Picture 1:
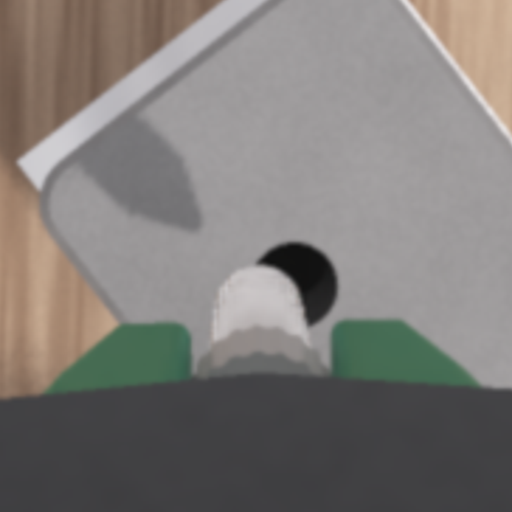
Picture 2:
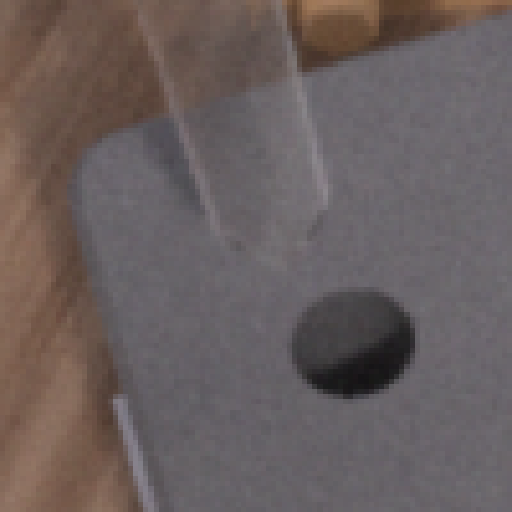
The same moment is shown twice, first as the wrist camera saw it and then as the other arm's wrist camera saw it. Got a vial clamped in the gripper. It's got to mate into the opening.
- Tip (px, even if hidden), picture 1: [257, 298]
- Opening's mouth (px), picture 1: [294, 285]
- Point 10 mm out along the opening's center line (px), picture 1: [296, 297]
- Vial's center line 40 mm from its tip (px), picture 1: [260, 363]
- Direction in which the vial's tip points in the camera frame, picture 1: [0.01, -0.05, 1.00]
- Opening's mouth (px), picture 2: [352, 342]
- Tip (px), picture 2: [284, 257]
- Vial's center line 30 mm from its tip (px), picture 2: [215, 23]
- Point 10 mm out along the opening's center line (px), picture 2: [336, 279]
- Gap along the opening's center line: 11 mm
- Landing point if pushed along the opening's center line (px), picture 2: [305, 329]
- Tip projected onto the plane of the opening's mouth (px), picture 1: [257, 285]
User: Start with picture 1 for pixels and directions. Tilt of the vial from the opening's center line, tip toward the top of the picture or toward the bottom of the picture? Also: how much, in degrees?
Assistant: Up, 1°
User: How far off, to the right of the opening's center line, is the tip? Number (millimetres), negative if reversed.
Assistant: -4
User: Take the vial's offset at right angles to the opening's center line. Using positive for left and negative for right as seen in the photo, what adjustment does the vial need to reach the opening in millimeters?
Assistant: -4 mm
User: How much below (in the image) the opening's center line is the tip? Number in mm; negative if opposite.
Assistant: 0
